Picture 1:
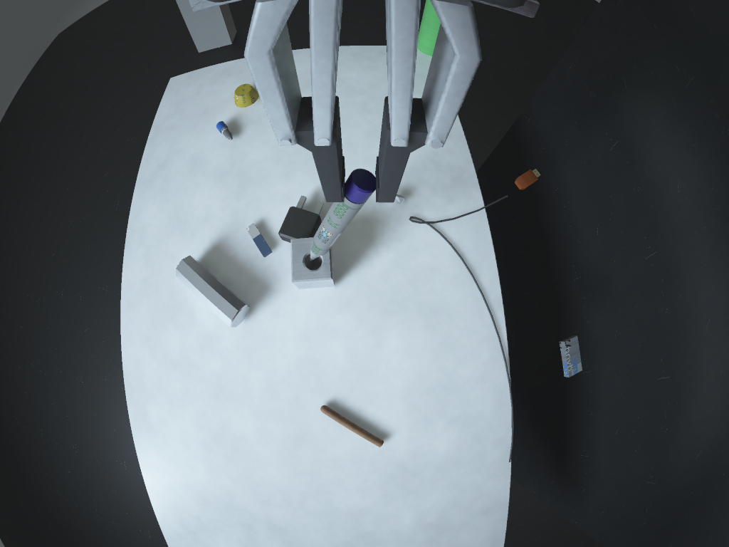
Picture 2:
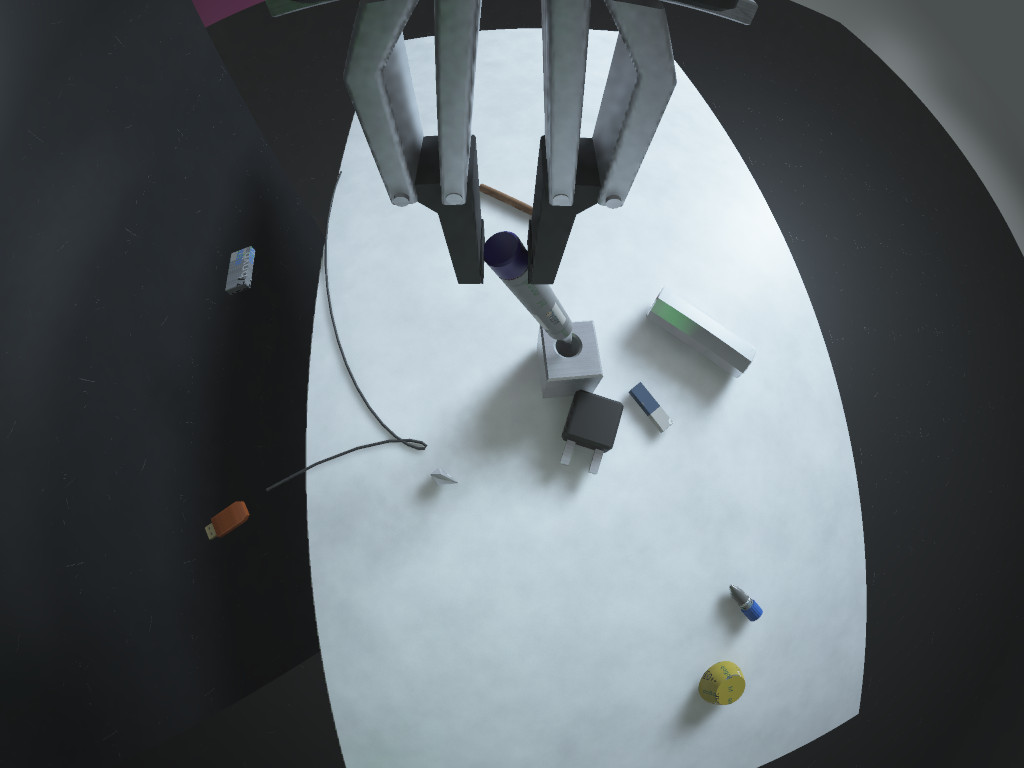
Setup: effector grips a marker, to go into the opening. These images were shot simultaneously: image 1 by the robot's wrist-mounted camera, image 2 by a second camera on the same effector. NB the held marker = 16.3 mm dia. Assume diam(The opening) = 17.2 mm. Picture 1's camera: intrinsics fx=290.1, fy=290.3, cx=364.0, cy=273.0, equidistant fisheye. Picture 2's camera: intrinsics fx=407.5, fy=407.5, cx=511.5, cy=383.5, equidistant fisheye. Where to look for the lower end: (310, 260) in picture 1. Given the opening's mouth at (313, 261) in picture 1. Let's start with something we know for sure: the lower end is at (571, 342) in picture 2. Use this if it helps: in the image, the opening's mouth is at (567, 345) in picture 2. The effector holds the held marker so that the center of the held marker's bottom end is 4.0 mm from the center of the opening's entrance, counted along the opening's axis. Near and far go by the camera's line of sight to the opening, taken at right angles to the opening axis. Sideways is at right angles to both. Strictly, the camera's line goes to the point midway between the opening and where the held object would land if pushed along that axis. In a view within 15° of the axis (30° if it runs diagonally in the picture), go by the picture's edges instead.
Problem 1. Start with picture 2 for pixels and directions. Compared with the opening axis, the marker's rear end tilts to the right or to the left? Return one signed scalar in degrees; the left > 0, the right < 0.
16
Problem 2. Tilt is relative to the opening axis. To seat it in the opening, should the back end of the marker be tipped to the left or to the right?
right
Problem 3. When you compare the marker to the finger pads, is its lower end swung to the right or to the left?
Right
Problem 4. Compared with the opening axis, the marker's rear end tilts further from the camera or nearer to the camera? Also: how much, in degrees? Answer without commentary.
12° nearer
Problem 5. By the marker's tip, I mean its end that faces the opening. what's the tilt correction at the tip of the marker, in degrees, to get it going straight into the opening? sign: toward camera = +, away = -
+12°
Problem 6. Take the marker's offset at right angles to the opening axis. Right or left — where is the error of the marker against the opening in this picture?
Right
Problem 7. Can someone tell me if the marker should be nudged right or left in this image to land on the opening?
It should be nudged left.
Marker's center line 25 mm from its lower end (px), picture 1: (316, 250)
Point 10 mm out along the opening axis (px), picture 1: (311, 258)
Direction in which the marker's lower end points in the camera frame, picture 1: [-0.38, 0.29, 0.88]
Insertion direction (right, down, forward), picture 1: [-0.05, 0.20, 0.98]
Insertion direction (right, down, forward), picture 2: [0.01, 0.30, 0.95]
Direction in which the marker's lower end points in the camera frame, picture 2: [0.33, 0.18, 0.92]
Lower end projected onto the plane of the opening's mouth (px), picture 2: (570, 345)
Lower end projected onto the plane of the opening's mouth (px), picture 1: (311, 261)
